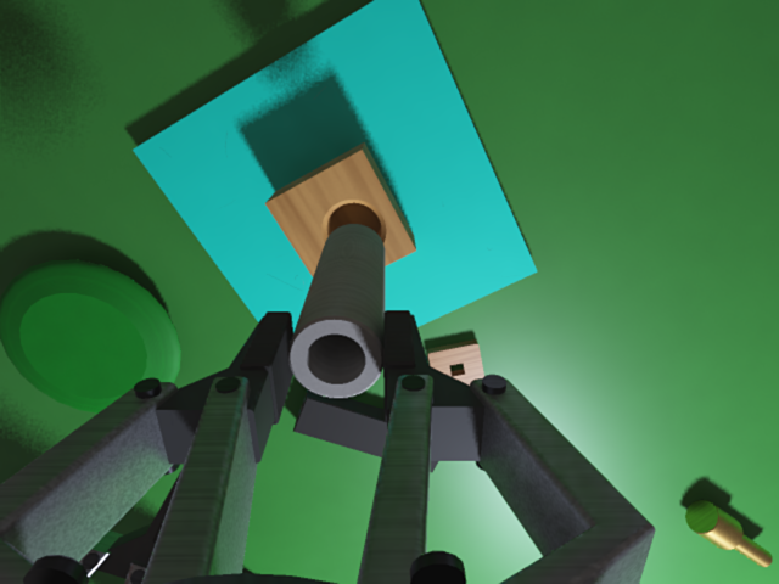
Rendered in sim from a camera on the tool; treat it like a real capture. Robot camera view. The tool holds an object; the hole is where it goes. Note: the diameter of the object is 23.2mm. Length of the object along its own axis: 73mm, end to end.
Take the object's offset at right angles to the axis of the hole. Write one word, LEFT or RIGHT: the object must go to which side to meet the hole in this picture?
LEFT
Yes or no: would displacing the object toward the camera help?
No
